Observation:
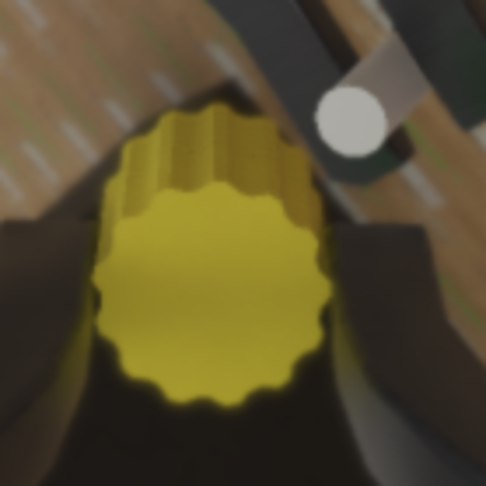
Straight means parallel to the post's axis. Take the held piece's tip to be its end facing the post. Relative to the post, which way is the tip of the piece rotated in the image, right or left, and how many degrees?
Left, 20.9 degrees

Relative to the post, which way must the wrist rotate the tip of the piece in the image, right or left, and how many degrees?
Right, 20.9 degrees

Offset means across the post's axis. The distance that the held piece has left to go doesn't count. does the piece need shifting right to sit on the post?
yes
